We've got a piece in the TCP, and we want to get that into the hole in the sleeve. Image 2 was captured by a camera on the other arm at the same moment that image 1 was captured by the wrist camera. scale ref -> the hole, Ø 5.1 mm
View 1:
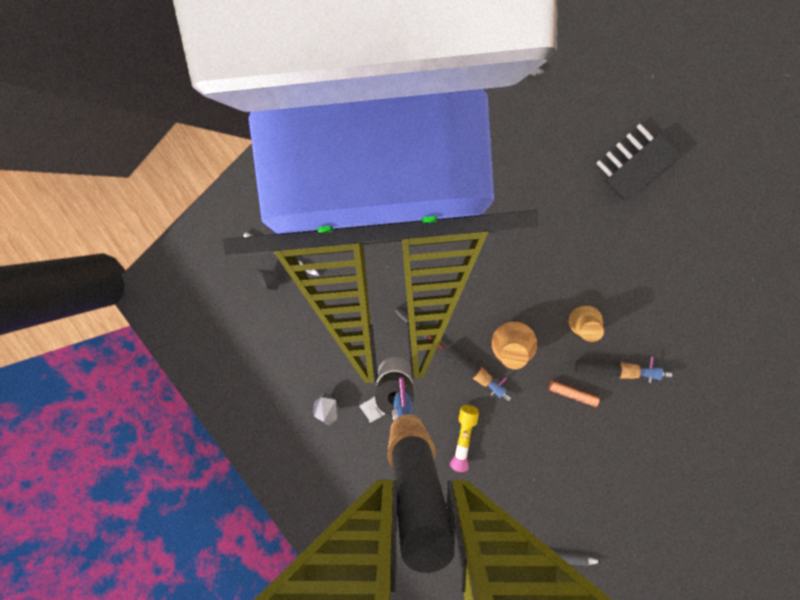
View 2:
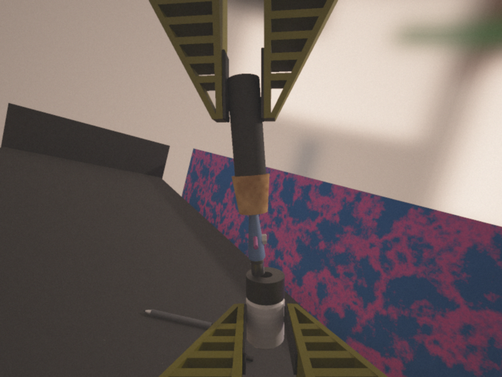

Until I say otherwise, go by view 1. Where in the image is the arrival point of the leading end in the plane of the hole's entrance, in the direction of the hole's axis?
(401, 396)

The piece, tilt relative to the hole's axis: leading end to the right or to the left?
Left

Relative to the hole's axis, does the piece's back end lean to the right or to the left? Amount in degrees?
4 deg right

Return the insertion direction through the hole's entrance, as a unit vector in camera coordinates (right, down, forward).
[0.00, -0.23, 0.97]

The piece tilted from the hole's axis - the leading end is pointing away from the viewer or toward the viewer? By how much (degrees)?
1 deg away

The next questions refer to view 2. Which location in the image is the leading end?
(258, 273)

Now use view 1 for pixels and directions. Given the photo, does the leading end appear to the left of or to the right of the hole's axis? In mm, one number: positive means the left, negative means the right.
-3

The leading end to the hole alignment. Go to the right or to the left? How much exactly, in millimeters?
3 mm left

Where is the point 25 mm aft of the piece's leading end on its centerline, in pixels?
(408, 434)

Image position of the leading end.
(401, 396)

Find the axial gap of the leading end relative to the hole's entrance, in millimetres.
0

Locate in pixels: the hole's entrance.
(394, 398)

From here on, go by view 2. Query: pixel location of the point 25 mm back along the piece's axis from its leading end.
(252, 203)

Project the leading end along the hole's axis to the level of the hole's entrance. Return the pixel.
(258, 275)

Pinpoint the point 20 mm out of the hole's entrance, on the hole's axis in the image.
(265, 218)

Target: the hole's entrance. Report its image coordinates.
(265, 274)

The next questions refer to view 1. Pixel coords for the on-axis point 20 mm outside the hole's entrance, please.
(393, 428)

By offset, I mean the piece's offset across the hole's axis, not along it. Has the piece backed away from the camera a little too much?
No

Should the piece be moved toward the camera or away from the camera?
away from the camera

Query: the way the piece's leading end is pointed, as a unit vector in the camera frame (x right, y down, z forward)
[-0.07, -0.21, 0.98]

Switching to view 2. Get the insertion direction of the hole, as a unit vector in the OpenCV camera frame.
[0.00, 1.00, 0.08]

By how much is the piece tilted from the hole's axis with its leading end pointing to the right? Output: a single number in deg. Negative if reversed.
+4

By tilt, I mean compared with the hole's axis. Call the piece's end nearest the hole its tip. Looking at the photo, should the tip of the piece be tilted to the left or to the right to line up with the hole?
To the left.

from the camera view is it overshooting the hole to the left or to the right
to the left

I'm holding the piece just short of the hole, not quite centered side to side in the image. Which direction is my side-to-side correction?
Rightward.
